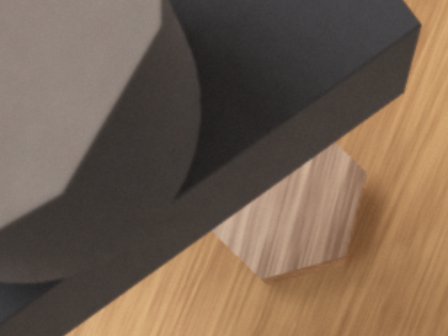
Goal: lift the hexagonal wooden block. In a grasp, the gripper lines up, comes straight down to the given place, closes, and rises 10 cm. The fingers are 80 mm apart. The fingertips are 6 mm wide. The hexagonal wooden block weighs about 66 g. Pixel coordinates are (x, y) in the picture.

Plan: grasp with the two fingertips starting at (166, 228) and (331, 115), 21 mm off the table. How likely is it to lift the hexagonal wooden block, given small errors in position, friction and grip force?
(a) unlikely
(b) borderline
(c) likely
b
